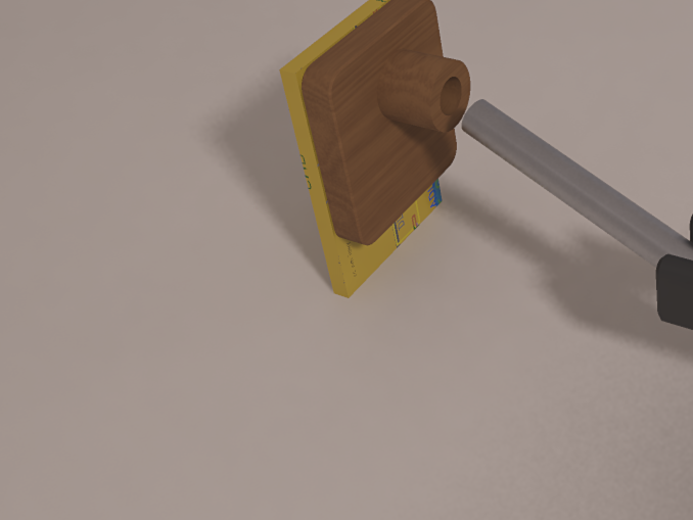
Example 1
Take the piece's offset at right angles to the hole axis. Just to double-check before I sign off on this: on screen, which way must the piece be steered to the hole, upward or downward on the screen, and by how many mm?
Upward, 4 mm

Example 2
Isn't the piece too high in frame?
No

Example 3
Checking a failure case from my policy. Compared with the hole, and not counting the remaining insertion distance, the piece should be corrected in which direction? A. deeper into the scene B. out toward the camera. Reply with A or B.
A

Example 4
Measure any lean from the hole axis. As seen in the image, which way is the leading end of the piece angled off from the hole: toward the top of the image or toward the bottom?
top

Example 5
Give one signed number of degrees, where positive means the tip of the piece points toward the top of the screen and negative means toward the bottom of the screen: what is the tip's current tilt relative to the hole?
19
